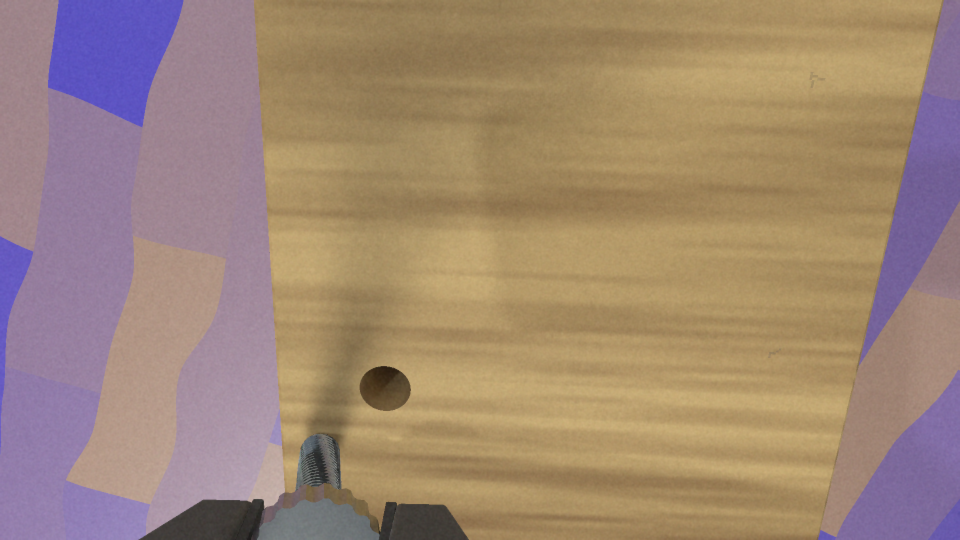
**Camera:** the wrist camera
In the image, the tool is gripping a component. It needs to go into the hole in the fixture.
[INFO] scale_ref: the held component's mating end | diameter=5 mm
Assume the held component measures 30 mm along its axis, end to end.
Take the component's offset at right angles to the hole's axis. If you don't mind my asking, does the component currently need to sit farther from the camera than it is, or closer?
closer
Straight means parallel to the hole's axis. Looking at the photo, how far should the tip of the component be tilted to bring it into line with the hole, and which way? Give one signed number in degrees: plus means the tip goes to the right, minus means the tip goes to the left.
6°
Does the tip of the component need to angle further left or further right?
Further right
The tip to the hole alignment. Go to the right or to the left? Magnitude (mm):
right, 5 mm
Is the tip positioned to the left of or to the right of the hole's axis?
left
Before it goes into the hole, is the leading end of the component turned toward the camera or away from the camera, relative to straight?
away
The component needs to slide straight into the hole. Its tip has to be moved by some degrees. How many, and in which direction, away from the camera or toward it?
18 degrees, toward the camera.
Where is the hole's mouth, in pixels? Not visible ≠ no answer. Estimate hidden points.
(385, 388)
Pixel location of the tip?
(319, 451)
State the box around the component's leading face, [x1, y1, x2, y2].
[300, 432, 339, 470]
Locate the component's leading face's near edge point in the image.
(324, 433)
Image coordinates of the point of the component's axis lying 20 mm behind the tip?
(317, 517)
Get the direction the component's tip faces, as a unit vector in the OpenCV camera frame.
[-0.19, -0.11, 0.98]
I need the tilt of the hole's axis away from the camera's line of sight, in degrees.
31 degrees
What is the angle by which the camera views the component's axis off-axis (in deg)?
19 degrees
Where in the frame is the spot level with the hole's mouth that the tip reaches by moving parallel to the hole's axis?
(321, 447)
